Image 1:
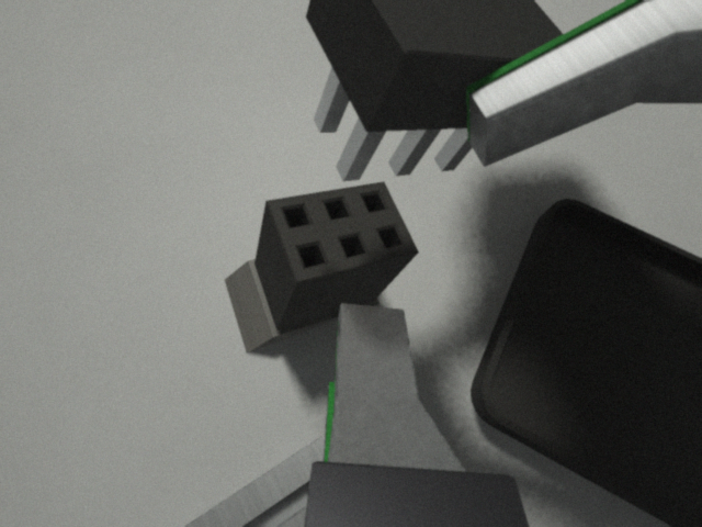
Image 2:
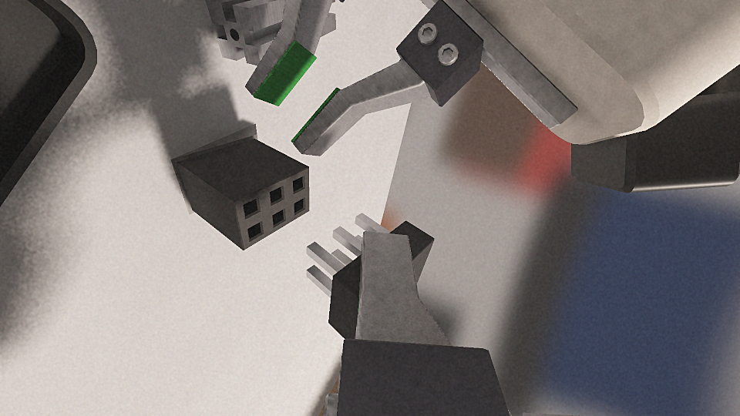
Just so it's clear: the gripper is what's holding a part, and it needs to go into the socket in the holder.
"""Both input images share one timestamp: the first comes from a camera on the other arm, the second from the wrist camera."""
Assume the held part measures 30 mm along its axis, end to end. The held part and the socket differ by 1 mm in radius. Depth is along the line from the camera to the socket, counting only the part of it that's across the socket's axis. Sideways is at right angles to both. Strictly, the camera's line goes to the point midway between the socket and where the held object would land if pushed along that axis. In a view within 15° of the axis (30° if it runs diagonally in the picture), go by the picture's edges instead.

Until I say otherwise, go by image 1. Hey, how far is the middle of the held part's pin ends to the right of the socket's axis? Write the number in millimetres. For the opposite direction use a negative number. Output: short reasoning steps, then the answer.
Leading end at (386, 146), socket at (345, 226)
Gap along the axis ≈ 32.1 mm
Pushed straight in, it lands at (344, 226)
Its miss has a component of 0.3 px to the left
Scale that way ≈ 3.66 px/mm
Offset = 0.3 / 3.66 = 0.1 mm
Answer: -0.1
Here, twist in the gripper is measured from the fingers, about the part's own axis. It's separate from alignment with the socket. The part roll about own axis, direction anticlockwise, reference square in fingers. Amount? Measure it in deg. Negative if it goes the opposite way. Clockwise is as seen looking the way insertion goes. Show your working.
Across its leading end, its midline runs from (371, 118) to (402, 175)
Square in the fingers, that would run from (371, 118) to (403, 175)
So it's rolled about 0°
Answer: 0
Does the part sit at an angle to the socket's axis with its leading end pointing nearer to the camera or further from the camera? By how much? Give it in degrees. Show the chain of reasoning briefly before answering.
If it were straight, the part would be seen about 48° from end-on
It's seen about 53° from end-on
Its tail end leans 53 - 48 = 5° further from the camera, so its leading end points nearer to the camera
Answer: 5° nearer
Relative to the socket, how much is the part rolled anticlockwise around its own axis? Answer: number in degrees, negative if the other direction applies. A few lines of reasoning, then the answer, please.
Across its leading end, its midline runs from (371, 118) to (402, 175)
Matched to the socket, that would run from (371, 118) to (402, 175)
So it's rolled about 0°
Answer: 0
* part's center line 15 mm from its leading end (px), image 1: (422, 85)
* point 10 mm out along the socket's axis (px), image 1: (356, 205)
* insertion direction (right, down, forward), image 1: [-0.28, 0.44, 0.85]
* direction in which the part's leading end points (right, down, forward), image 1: [-0.34, 0.48, 0.81]
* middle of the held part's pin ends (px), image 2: (335, 243)
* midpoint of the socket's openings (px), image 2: (278, 207)
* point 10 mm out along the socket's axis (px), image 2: (294, 217)
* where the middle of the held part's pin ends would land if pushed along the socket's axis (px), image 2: (278, 207)
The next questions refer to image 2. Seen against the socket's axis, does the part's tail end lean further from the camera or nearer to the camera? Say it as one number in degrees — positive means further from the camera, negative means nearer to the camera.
-2
